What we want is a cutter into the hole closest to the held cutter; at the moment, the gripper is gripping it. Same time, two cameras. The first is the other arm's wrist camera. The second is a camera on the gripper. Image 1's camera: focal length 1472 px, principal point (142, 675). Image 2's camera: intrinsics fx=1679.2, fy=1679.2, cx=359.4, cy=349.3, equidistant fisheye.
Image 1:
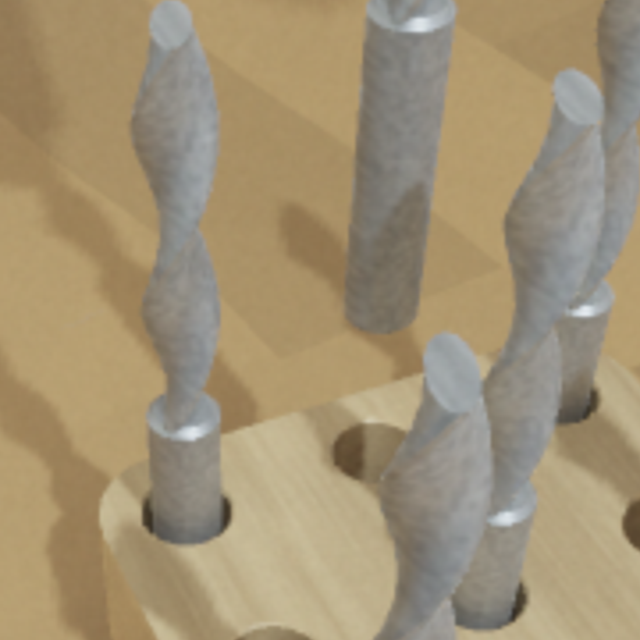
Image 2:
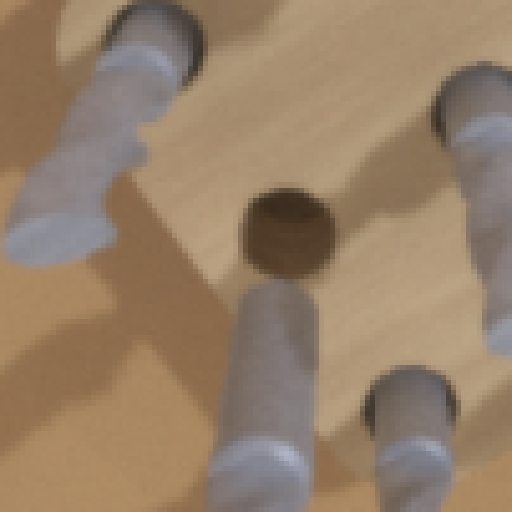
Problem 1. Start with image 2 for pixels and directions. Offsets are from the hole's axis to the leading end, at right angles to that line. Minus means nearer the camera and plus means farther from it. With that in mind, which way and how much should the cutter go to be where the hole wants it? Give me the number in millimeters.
-1 mm
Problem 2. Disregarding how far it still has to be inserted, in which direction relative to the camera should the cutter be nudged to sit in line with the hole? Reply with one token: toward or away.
toward
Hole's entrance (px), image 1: (375, 450)
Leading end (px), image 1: (379, 315)
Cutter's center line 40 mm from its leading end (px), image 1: (408, 37)
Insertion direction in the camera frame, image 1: [0.05, 0.61, 0.79]
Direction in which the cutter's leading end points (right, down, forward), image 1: [0.05, 0.61, 0.79]
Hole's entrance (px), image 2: (287, 235)
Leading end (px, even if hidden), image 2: (278, 316)
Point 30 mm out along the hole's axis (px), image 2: (276, 320)
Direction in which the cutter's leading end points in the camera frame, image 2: [0.00, -0.39, 0.92]
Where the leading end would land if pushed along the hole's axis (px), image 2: (286, 246)
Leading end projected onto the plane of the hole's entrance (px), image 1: (366, 449)
